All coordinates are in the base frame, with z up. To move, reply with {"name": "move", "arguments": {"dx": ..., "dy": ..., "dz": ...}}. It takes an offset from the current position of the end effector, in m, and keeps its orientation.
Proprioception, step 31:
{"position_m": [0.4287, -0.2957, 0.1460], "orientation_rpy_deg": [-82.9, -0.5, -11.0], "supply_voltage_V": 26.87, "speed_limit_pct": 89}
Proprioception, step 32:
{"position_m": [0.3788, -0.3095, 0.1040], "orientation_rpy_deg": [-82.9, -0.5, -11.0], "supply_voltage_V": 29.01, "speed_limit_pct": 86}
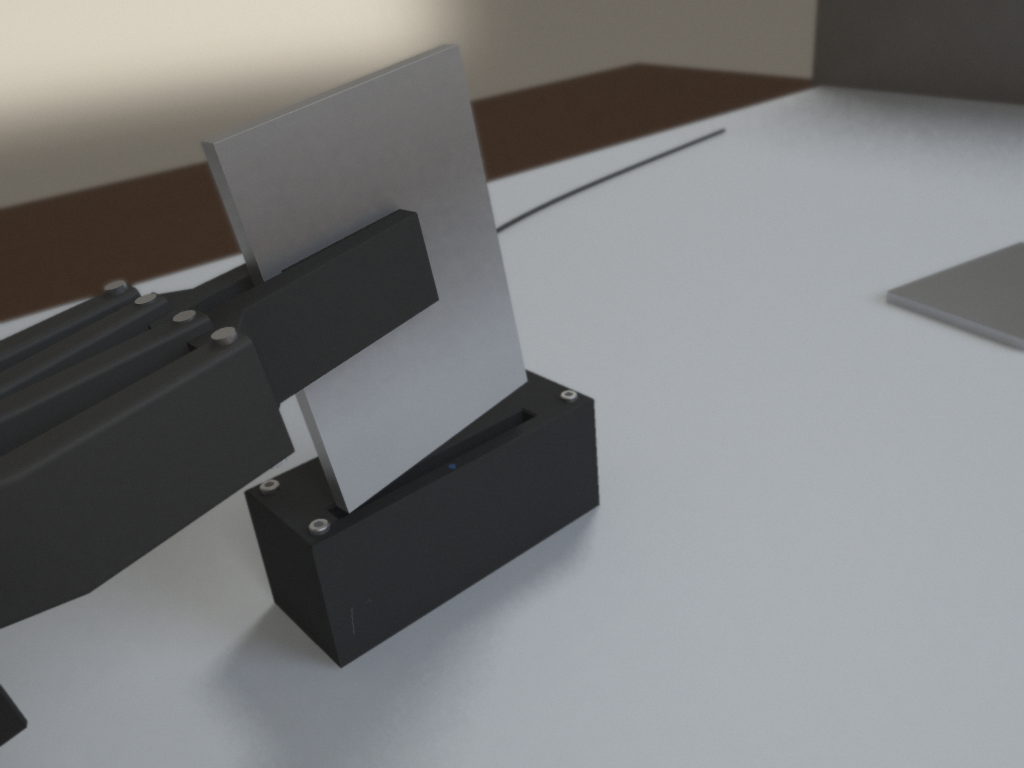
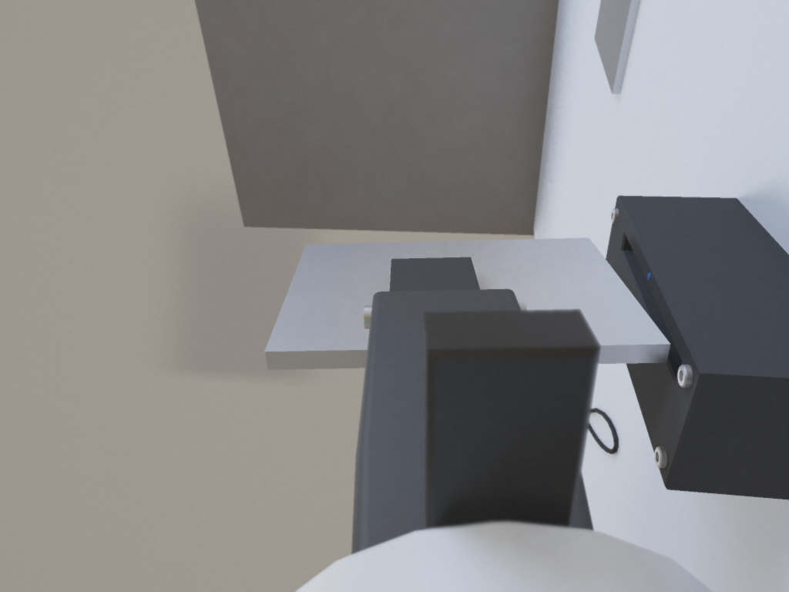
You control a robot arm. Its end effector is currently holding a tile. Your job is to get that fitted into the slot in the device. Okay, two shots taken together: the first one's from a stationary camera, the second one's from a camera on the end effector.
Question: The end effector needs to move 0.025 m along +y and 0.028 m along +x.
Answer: {"name": "move", "arguments": {"dx": 0.0280, "dy": 0.0250, "dz": 0.0000}}

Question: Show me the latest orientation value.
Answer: [-82.9, -0.5, -11.0]
